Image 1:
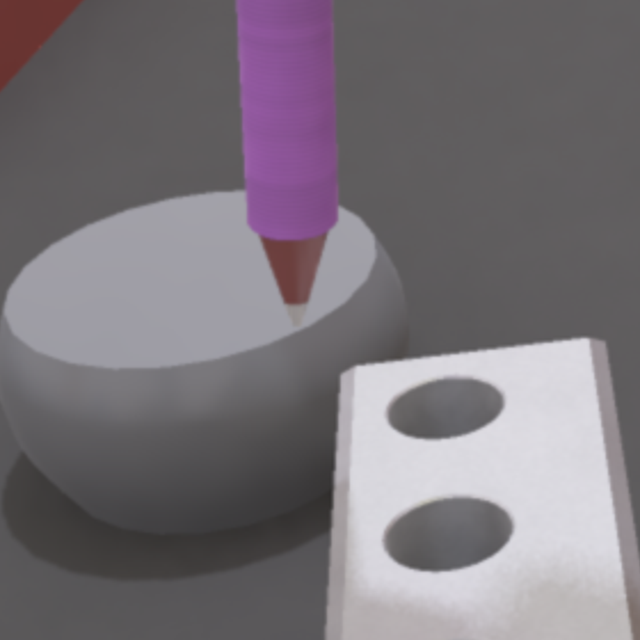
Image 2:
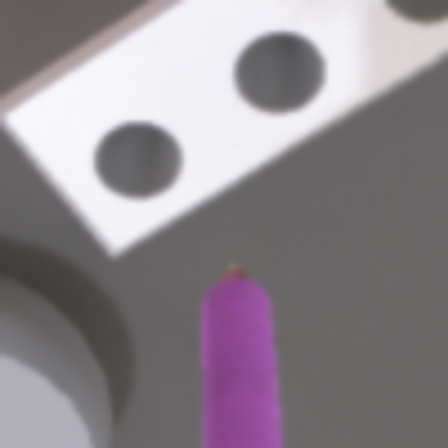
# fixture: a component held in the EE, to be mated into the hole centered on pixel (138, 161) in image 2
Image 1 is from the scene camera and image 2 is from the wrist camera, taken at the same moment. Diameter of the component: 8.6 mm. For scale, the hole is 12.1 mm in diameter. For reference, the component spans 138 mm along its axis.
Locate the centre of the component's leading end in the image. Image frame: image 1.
(297,324)
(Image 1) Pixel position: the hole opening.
(445,406)
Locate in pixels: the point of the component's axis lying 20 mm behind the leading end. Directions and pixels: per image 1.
(290,143)
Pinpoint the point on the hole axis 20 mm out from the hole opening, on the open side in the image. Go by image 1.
(423,237)
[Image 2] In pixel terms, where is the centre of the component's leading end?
(233,266)
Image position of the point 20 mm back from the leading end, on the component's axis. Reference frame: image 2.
(237,340)
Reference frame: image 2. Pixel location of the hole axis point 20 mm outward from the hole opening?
(141,240)
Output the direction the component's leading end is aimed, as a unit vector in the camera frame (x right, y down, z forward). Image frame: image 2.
[0.02, -0.49, 0.87]
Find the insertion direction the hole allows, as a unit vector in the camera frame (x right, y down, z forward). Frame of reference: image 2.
[-0.02, -0.58, 0.82]
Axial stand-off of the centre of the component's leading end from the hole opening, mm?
15 mm
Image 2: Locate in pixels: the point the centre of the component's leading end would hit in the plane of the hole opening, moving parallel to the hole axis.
(227,207)
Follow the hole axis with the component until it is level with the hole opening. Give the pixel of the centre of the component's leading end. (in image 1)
(318,452)
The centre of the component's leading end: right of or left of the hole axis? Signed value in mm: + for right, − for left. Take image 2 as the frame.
12
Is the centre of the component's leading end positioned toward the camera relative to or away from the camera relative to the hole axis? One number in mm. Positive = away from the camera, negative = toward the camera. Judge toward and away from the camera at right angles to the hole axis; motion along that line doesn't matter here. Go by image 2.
8
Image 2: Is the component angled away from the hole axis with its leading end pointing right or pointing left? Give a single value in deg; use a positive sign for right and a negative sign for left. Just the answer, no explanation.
2
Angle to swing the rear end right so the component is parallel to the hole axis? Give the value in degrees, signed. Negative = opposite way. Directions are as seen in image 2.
2
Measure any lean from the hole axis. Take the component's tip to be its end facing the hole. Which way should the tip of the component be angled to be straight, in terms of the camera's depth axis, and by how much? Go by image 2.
Toward the camera, 6°
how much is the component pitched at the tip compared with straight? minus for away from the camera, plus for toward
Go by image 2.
-6°
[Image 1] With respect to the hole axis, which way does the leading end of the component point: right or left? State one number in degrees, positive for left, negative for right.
6
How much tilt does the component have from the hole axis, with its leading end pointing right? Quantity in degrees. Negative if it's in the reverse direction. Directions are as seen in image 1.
-6
